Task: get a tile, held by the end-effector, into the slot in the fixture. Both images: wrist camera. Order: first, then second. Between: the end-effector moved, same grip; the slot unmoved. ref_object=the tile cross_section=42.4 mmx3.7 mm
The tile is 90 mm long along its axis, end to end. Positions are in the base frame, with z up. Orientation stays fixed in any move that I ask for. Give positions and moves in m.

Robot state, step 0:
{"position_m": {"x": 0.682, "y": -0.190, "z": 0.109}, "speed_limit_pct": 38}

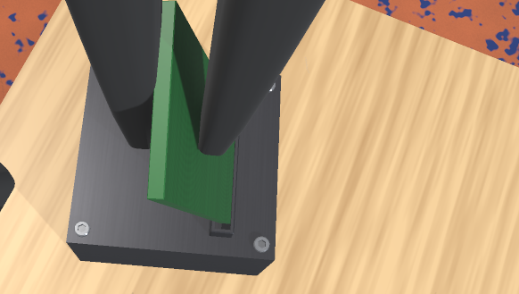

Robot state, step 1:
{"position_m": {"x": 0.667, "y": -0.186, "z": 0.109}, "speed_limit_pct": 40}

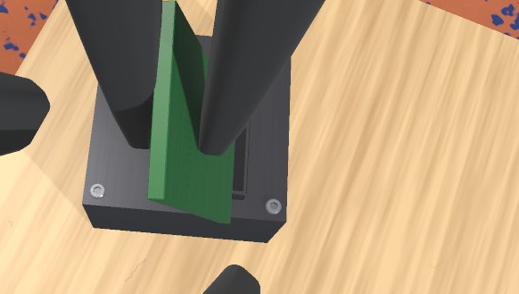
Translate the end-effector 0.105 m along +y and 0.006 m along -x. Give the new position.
{"x": 0.661, "y": -0.081, "z": 0.109}
